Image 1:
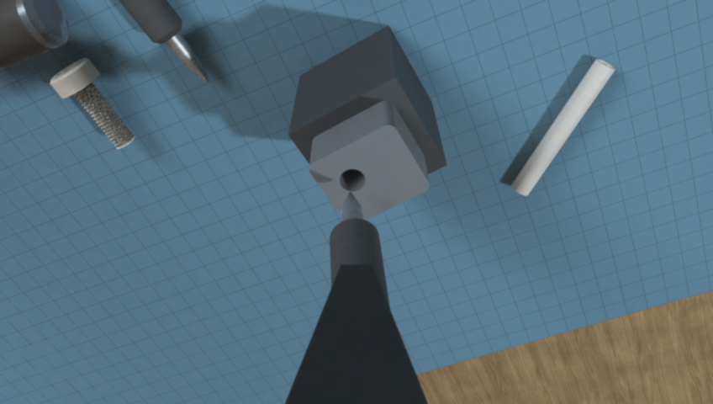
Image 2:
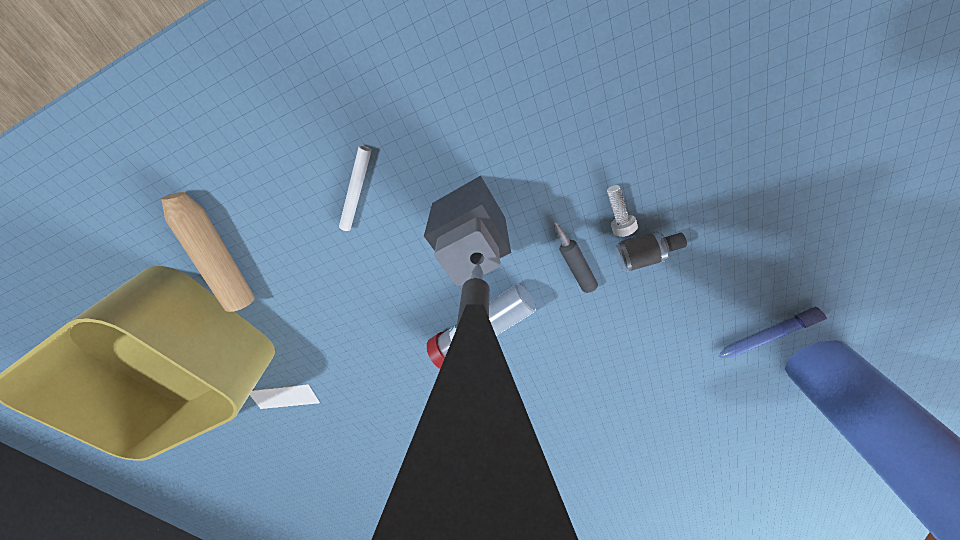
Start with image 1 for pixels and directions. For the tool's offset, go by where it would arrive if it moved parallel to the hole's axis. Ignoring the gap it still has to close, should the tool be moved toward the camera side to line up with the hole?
Yes
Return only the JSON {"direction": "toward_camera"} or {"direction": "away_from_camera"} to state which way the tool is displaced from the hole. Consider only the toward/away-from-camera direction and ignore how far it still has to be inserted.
{"direction": "away_from_camera"}
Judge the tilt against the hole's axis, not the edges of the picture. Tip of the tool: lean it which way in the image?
Right
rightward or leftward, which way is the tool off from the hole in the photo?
leftward
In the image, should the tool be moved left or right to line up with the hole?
Right
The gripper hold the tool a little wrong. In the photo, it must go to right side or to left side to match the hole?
Right side
